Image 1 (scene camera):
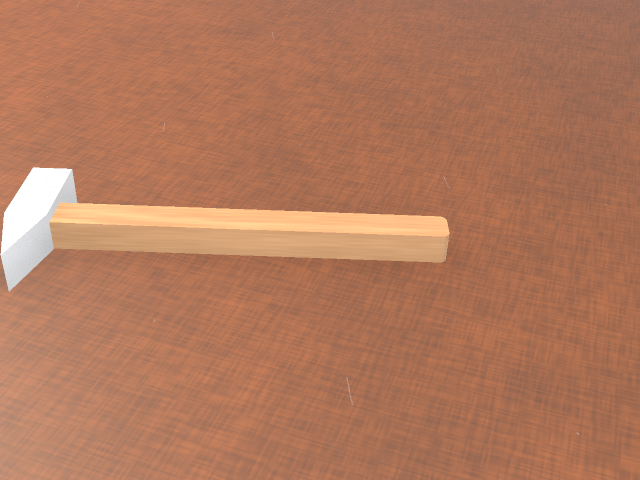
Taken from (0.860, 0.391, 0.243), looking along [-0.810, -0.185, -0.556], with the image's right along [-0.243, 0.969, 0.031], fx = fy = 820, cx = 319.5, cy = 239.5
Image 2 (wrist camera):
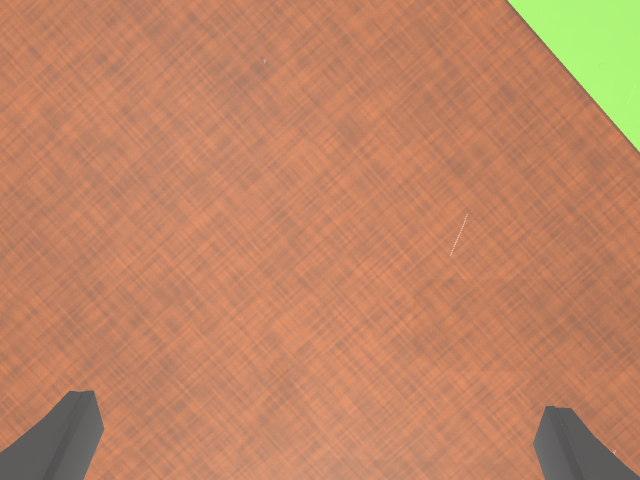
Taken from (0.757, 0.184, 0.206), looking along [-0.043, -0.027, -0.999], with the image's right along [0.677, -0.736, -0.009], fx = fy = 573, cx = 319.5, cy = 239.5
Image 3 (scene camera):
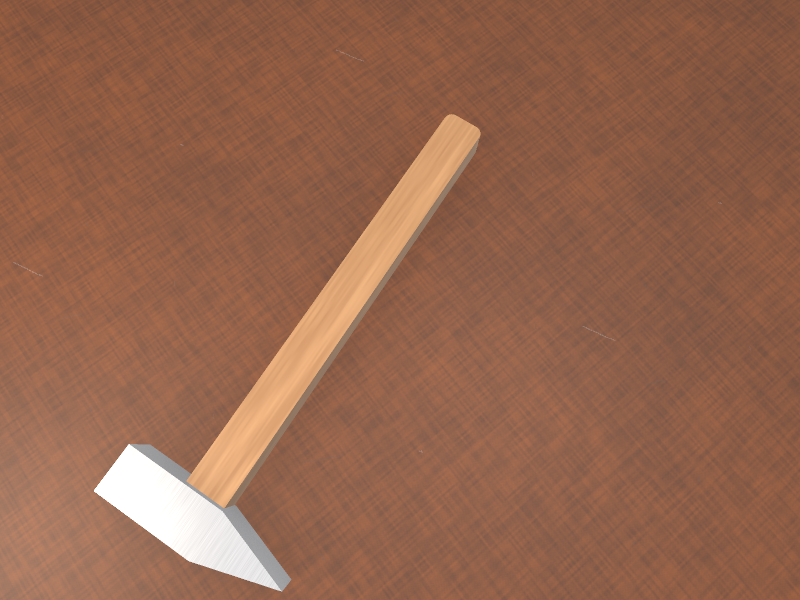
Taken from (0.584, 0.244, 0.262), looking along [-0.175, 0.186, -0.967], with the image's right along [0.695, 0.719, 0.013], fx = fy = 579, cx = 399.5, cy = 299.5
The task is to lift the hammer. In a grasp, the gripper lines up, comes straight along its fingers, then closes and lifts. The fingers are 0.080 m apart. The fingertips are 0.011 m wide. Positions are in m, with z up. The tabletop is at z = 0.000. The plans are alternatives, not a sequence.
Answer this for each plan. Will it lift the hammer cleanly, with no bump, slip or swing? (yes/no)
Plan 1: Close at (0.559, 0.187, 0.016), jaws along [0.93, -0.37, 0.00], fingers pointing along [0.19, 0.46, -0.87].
no
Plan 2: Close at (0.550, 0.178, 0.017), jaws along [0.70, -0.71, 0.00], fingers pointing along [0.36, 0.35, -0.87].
no
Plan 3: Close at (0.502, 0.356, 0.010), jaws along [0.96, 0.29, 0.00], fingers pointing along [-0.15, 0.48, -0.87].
no
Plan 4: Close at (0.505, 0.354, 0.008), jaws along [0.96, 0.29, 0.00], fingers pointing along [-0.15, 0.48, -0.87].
no
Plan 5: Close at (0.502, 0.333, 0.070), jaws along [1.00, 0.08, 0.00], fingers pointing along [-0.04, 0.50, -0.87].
no
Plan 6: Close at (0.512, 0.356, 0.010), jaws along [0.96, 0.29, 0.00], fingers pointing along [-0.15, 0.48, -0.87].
no
